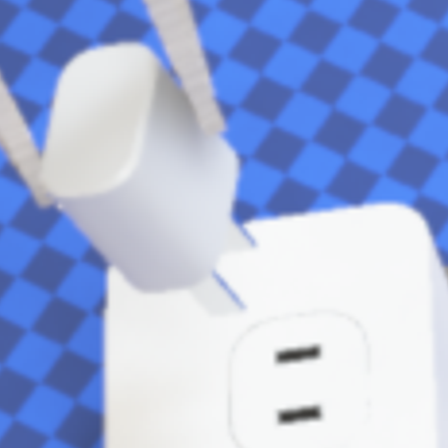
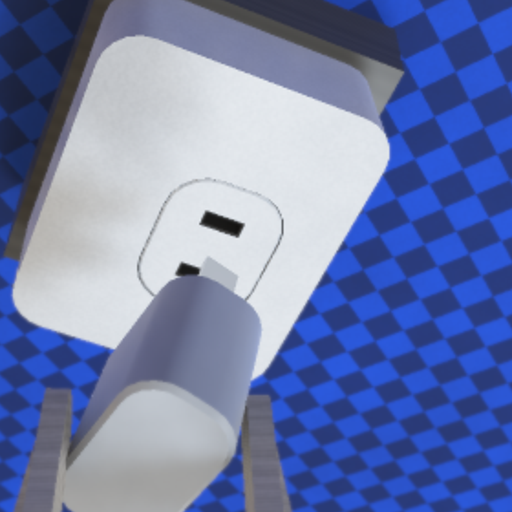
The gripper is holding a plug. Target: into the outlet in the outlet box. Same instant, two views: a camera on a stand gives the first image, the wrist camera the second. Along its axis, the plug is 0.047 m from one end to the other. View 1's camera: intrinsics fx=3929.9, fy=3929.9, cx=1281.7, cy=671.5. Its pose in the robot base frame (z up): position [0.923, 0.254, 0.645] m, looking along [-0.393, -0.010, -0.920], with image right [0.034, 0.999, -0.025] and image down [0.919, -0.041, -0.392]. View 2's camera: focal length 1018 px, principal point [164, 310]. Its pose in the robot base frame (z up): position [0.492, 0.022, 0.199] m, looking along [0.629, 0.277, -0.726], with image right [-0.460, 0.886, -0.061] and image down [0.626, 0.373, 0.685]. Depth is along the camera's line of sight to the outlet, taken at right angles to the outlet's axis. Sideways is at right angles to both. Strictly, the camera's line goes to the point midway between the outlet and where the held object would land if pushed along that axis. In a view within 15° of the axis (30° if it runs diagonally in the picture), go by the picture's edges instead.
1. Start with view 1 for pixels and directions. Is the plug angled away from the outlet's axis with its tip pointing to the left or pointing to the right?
Right
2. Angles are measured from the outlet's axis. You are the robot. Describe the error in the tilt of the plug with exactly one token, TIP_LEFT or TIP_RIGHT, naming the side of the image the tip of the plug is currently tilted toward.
TIP_RIGHT
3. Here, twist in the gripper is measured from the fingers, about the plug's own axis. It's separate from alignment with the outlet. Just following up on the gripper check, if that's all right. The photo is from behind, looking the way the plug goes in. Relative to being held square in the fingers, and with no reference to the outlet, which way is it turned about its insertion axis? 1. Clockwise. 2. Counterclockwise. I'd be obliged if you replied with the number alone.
1
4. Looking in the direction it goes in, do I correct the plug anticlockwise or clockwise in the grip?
anticlockwise
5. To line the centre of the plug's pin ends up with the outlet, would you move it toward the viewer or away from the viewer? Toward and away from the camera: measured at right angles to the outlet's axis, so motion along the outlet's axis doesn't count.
Toward
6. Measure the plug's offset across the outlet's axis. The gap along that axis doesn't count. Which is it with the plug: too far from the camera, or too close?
Too far from the camera, 7 mm.
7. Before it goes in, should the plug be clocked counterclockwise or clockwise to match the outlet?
counterclockwise
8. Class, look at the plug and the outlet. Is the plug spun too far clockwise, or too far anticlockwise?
clockwise
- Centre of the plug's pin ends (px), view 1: [235, 281]
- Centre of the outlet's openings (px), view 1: [298, 384]
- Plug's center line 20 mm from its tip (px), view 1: [178, 213]
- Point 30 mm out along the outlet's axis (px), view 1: [251, 282]
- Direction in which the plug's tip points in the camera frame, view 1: [0.24, 0.47, 0.85]
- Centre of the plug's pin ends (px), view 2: [201, 293]
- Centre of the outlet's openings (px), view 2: [209, 249]
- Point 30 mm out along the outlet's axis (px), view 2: [212, 345]
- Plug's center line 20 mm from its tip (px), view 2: [179, 357]
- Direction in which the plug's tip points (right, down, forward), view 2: [0.20, -0.52, 0.83]
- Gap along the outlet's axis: 24 mm
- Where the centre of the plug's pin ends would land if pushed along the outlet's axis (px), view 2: [199, 220]
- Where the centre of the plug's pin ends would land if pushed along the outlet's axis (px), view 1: [273, 362]
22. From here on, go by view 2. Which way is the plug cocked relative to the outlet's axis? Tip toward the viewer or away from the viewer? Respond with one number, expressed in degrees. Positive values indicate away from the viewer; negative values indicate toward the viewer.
+5
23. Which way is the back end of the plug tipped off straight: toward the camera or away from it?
The back end is tipped toward the camera.
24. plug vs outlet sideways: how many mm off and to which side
2 mm, left
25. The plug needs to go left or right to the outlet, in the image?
Right
